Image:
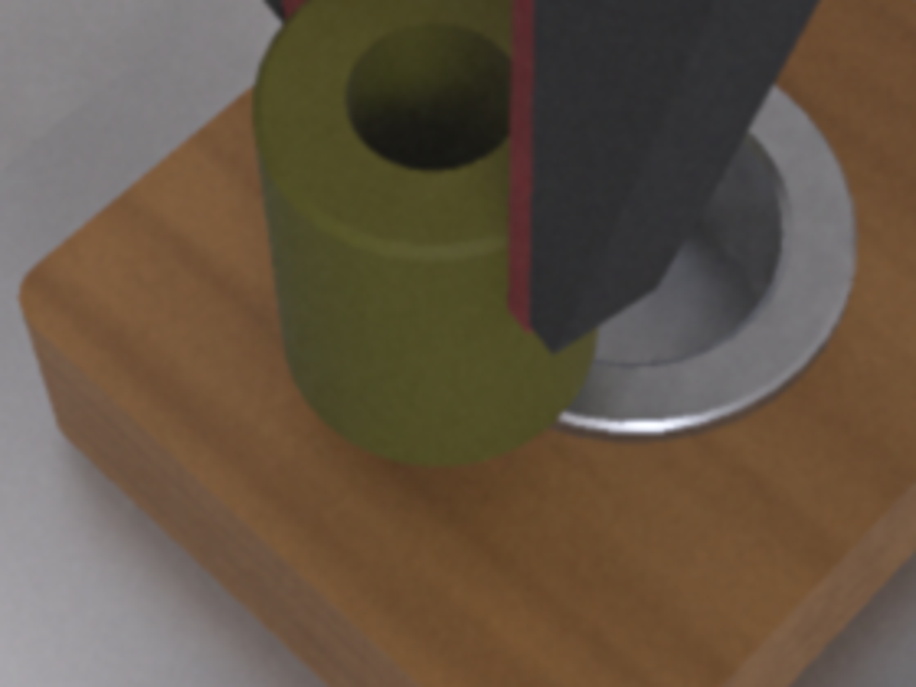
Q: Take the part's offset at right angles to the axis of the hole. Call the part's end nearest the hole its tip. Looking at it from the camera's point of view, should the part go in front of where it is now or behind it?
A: behind
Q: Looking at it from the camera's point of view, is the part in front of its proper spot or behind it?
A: front
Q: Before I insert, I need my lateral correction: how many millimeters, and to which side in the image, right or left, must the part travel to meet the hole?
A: 13.0 mm, right
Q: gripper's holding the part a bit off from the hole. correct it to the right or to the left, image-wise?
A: to the right
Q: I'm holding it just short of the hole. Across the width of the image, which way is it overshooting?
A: To the left.
